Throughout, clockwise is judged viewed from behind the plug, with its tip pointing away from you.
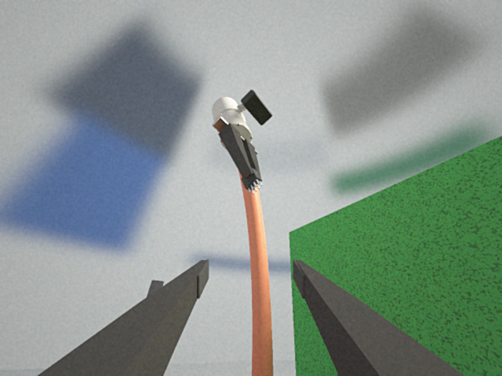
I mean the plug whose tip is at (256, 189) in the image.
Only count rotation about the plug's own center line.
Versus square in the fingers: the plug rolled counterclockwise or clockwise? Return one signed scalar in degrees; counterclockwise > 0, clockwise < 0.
-6
